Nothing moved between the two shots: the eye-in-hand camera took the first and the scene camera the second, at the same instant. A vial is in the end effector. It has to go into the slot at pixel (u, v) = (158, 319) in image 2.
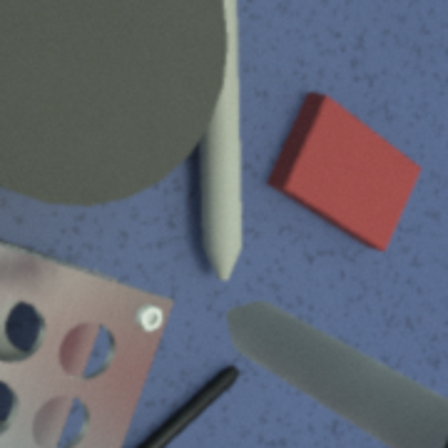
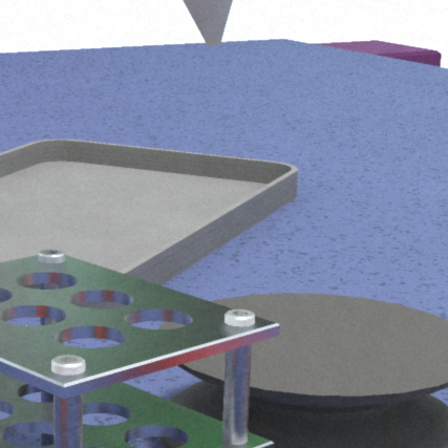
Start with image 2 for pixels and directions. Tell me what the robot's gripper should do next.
Tilt the vial's back end 8.4° right, pivoting on its tip. Move the vial 9.2 mm left and 17.2 mm closer to the camera. Then push it straight in.
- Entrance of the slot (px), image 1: (87, 350)
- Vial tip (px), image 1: (232, 314)
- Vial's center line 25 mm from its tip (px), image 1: (302, 355)
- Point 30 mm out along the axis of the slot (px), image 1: (165, 387)
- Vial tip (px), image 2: (214, 45)
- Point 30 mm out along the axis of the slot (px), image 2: (161, 163)
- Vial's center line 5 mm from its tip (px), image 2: (210, 18)
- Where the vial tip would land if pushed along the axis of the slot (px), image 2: (206, 294)
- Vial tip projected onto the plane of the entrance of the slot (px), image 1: (93, 262)
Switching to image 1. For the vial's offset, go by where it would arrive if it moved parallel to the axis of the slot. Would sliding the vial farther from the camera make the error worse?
No
